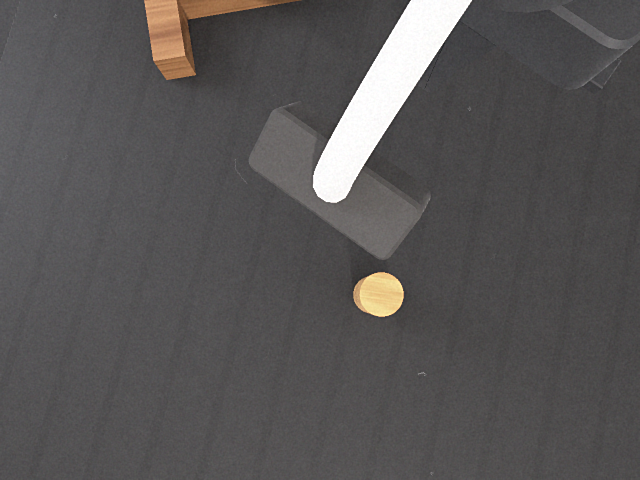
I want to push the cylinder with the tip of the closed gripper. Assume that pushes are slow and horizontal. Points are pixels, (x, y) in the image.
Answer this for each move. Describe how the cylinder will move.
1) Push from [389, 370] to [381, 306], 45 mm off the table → It starts to tip over.
